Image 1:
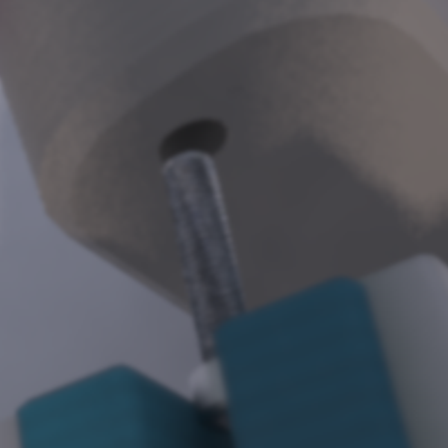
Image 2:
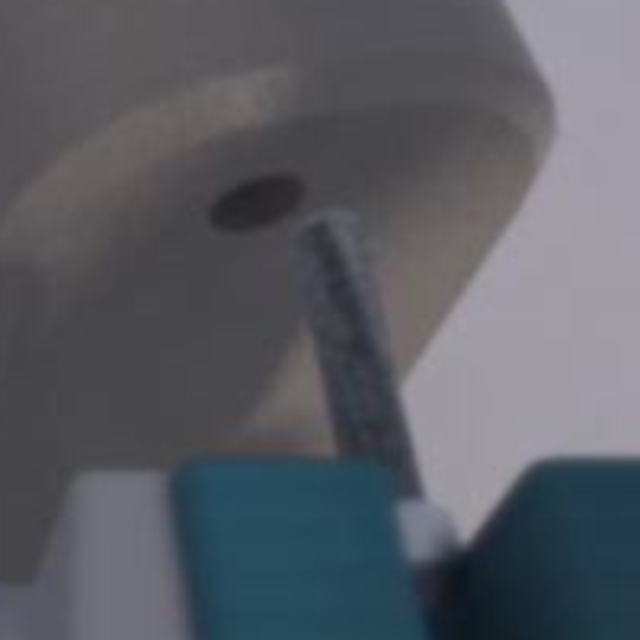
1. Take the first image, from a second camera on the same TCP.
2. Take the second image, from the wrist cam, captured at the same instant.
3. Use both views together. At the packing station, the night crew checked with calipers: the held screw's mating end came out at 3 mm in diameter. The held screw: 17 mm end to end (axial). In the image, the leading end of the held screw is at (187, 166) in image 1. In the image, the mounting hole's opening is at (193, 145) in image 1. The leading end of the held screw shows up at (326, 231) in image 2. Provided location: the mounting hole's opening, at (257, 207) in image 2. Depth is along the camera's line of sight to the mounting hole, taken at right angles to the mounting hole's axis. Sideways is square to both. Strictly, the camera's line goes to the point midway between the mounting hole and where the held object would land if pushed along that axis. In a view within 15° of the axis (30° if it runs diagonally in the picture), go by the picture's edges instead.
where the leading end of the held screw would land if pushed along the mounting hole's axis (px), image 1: (165, 115)
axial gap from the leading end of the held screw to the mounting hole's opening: 4 mm
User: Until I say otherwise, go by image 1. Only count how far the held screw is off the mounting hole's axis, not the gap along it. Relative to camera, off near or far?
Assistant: Near
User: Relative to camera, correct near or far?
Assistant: Far
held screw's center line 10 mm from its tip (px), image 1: (218, 308)
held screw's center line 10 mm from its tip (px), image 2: (371, 435)
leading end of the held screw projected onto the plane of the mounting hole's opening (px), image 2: (292, 151)
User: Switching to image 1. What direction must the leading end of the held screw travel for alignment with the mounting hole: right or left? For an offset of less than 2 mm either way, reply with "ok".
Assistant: ok
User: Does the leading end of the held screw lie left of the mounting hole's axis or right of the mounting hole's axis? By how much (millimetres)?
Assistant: left, 1 mm
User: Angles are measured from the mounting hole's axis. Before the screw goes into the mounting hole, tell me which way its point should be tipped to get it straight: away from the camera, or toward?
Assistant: Away
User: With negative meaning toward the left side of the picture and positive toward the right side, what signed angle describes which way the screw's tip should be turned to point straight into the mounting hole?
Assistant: -9°
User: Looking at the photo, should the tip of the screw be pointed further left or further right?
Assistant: It should be pointed further left.
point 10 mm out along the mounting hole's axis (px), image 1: (248, 265)
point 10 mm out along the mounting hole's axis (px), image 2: (334, 394)
